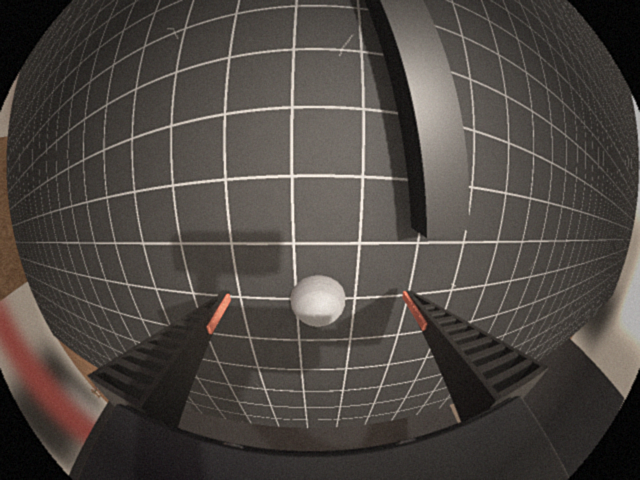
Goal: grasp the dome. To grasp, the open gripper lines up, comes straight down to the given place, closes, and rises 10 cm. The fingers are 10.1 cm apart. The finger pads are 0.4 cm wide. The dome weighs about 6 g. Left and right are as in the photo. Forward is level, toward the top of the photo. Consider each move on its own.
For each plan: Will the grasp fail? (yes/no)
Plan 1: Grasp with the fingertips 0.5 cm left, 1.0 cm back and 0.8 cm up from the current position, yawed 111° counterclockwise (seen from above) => yes
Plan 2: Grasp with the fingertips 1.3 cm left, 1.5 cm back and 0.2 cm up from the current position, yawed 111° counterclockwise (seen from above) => yes
